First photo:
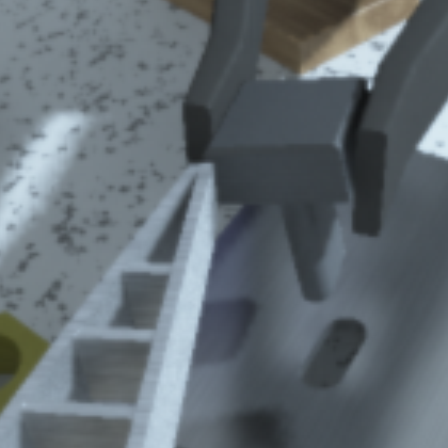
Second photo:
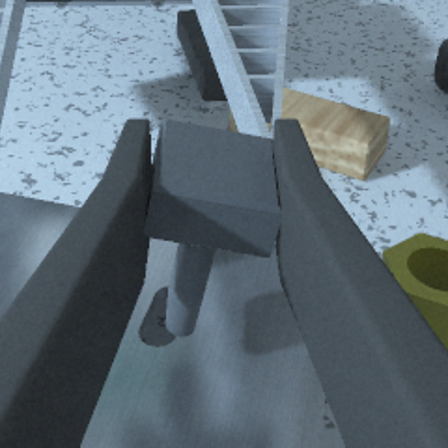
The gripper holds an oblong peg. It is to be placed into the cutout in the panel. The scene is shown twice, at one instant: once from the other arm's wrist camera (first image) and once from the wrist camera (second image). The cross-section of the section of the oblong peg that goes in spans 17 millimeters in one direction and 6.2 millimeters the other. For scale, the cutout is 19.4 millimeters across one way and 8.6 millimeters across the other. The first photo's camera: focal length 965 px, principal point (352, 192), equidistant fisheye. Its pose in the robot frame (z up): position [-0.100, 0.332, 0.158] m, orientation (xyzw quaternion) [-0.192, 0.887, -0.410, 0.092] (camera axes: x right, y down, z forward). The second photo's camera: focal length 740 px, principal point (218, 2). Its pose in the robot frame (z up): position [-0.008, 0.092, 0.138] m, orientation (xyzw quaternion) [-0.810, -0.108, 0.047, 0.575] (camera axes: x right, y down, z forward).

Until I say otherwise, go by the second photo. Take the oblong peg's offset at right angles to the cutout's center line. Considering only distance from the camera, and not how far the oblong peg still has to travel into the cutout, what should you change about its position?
Move it farther from the camera
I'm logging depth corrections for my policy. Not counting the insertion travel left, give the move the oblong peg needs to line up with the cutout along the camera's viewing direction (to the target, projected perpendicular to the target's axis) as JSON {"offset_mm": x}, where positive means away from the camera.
{"offset_mm": 9.9}
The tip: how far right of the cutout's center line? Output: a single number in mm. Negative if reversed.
3.4
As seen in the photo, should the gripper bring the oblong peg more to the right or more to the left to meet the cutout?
It should bring it more to the left.
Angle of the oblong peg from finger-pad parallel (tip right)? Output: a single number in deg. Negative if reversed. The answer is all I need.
-12
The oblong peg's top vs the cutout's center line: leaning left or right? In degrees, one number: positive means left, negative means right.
-9
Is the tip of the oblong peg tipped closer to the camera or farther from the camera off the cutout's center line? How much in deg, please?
farther, 3 degrees
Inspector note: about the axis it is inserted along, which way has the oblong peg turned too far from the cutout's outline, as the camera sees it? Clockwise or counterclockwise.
counterclockwise
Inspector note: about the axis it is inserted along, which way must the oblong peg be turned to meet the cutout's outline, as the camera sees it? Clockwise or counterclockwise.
clockwise
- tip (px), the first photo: (324, 275)
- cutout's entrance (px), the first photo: (333, 352)
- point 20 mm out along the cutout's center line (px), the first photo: (331, 281)
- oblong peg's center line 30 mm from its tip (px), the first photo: (295, 147)
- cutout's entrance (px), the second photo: (165, 314)
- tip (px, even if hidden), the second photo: (180, 307)
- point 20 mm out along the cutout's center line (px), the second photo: (167, 241)
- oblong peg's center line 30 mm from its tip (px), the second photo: (210, 192)
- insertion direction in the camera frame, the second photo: [-0.05, 0.94, 0.33]
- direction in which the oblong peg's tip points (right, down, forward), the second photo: [-0.21, 0.90, 0.37]
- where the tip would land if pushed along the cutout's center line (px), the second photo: (179, 348)
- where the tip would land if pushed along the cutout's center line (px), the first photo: (325, 313)
